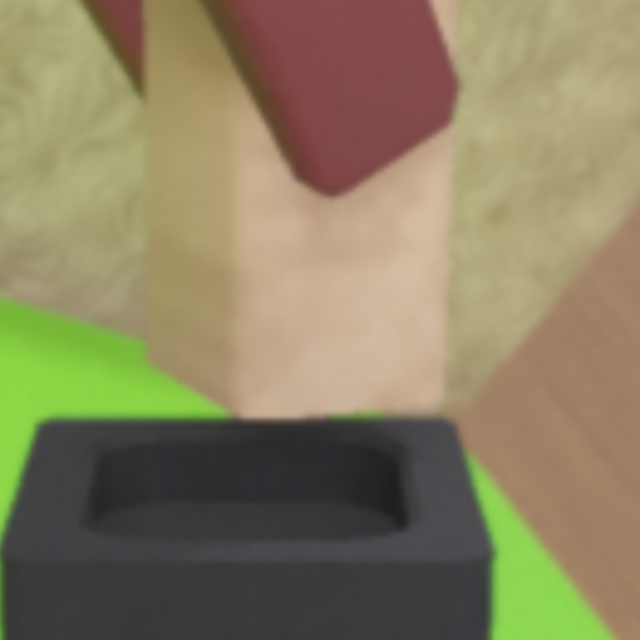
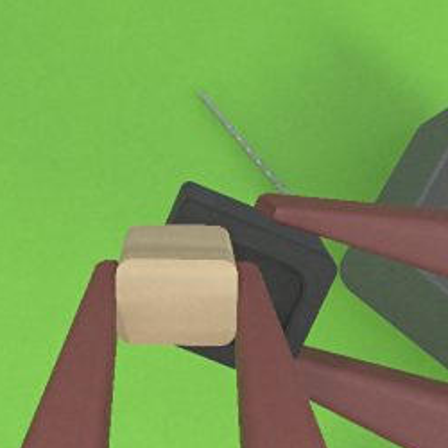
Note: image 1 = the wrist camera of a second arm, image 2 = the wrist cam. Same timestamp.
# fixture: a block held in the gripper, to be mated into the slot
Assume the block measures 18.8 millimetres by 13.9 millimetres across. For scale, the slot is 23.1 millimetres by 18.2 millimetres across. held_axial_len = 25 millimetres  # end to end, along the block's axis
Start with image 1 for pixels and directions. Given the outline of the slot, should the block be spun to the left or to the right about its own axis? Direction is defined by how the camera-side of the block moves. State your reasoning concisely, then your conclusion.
Across its leading end, its midline runs from (185, 387) to (392, 370)
Matched to the slot, that would run from (178, 377) to (402, 379)
So it's rolled about 22° to the right
=> left
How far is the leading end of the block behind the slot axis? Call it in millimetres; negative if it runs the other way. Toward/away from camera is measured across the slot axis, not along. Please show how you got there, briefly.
Image 1: leading end at (290, 378), slot at (246, 480)
Image 2: leading end at (177, 262), slot at (234, 297)
Let g be the gap along the axis, d the offset away from image 1's camera, and s the offset to the right in image 1
s ≈ 2.6 mm
In image 1 it looks 6.3 mm out along the axis: 0.96 g + 0.26 d = 6.3
In image 2 it looks -9.1 mm across the axis (right is positive): -0.83 d + 0.56 s = -9.1
Solving: g = 3.1 mm, d = 12.7 mm
=> 12.7
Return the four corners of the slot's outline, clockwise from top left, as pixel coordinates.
(99, 431), (392, 431), (416, 537), (75, 537)
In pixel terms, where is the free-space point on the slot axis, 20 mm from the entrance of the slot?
(246, 129)
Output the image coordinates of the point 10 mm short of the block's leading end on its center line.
(292, 217)
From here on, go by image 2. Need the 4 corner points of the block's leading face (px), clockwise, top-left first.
(125, 224), (230, 225), (227, 300), (125, 298)
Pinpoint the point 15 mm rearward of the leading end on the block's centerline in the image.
(176, 285)
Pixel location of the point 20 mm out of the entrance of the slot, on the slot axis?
(241, 332)
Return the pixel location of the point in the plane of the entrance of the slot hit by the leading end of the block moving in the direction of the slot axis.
(177, 258)
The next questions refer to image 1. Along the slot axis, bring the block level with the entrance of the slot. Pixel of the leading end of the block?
(290, 426)
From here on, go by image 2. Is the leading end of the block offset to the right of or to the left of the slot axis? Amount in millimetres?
10.0 mm left
